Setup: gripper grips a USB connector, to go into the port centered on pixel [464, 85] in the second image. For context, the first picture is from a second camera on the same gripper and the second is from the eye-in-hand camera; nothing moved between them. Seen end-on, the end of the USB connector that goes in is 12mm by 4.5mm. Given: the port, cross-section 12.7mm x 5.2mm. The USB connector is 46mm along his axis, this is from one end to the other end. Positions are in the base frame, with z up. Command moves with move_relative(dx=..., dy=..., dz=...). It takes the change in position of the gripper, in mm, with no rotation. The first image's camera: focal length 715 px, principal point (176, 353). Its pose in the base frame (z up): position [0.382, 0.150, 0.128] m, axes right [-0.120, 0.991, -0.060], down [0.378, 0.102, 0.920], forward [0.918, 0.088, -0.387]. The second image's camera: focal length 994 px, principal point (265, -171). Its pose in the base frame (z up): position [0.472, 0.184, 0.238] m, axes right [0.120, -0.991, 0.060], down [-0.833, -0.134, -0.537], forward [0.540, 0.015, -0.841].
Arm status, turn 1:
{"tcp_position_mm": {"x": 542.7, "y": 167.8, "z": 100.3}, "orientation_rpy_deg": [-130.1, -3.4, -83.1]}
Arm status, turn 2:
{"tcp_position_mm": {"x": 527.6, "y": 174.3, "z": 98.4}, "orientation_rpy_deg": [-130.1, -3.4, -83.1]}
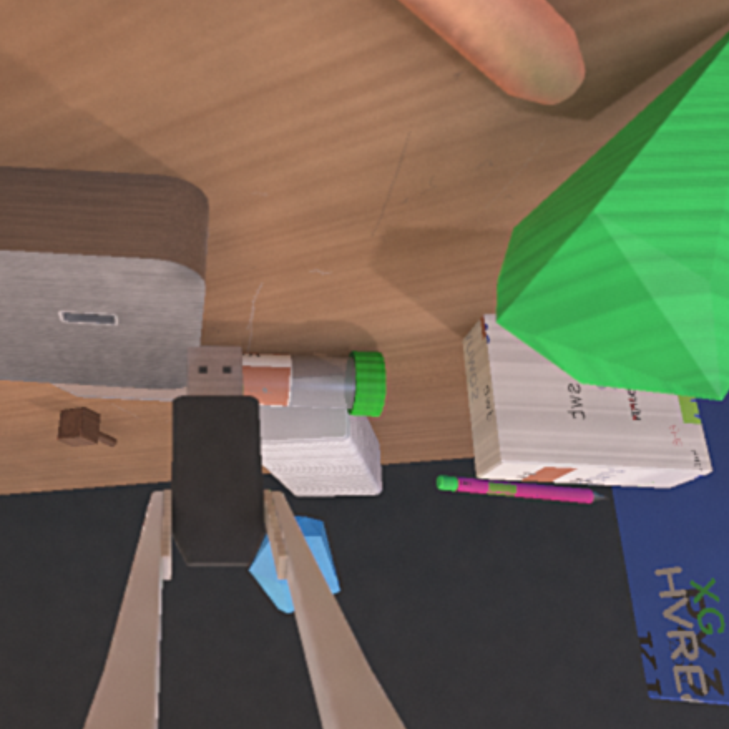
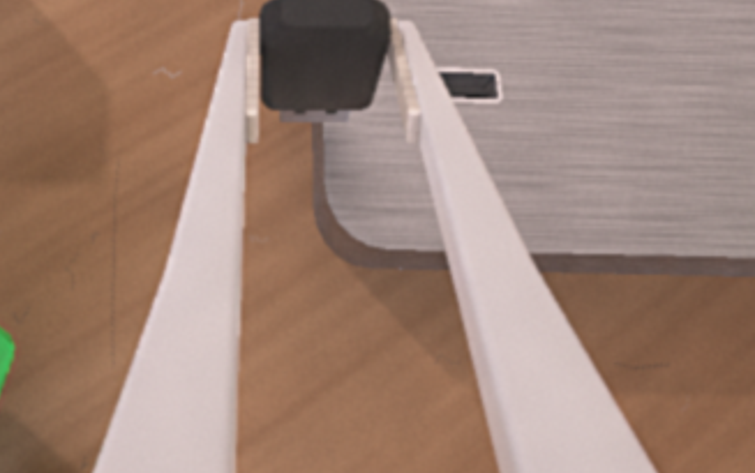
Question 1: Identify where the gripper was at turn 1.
{"x": 542.7, "y": 167.8, "z": 100.3}
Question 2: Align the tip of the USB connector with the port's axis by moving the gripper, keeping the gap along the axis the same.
move_relative(dx=11.7, dy=-28.7, dz=0.0)
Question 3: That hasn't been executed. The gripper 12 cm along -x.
move_relative(dx=-120.0, dy=0.0, dz=0.0)
